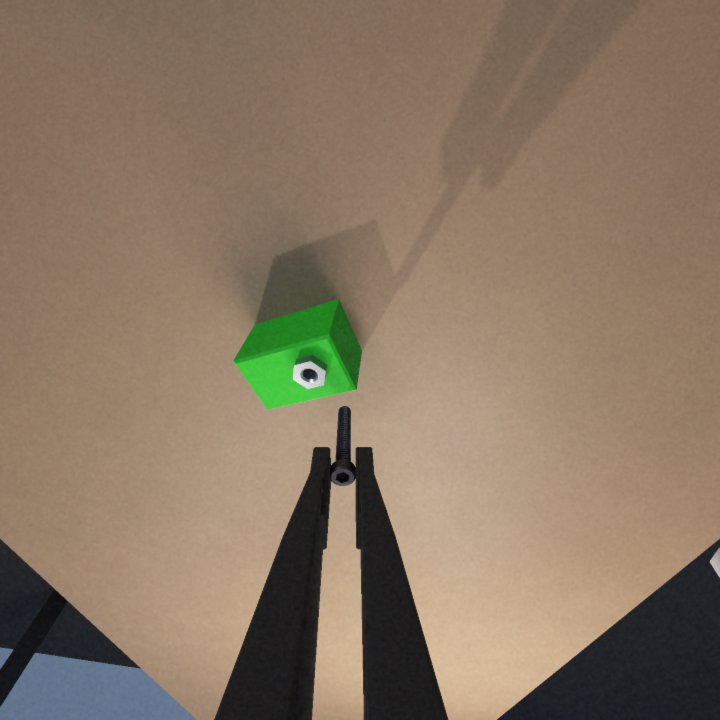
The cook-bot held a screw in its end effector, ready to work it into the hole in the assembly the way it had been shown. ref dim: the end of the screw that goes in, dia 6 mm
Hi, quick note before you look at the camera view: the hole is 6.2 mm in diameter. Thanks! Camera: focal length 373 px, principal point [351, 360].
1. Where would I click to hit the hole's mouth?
[309, 375]

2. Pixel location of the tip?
[344, 411]

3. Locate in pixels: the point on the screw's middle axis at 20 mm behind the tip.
[343, 438]

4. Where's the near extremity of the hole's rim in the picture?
[310, 370]

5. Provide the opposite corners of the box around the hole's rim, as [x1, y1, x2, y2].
[302, 369, 316, 380]

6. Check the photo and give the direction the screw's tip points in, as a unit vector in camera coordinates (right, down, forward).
[0.00, -0.44, 0.90]

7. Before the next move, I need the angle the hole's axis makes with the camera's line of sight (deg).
41

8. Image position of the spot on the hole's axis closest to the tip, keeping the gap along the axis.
[308, 377]

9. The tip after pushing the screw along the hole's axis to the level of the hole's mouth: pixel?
[345, 408]

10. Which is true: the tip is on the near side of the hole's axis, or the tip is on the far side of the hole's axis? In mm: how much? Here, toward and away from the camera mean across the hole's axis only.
14.8 mm to the far side

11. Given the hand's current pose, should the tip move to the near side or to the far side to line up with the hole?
near side

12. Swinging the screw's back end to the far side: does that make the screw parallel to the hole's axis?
yes

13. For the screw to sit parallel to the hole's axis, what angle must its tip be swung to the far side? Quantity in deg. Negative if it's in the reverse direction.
-12

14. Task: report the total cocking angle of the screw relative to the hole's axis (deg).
13
